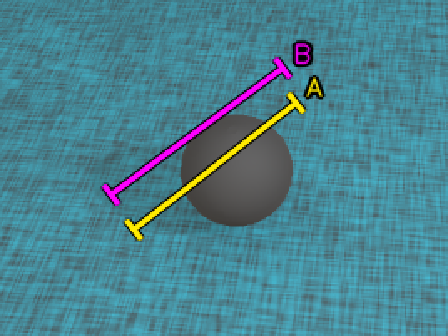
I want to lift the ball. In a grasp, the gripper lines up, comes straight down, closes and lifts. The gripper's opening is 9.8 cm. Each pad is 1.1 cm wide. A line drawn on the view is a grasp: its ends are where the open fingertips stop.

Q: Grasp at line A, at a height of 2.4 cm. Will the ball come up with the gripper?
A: Yes
